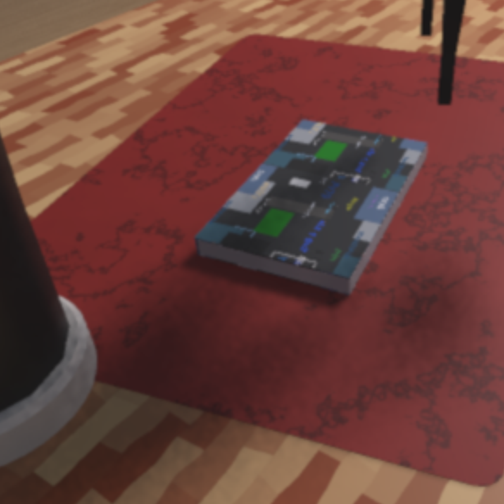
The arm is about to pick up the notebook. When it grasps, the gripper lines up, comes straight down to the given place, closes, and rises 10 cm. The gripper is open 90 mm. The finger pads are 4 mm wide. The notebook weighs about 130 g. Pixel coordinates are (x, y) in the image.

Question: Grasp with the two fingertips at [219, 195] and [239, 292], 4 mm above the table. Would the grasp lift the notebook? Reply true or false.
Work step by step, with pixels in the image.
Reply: Way in: clear.
The fingers overlap it by 8 mm from their tips.
They meet a corner or a slope.
That's too steep for friction to hold.
Answer: false
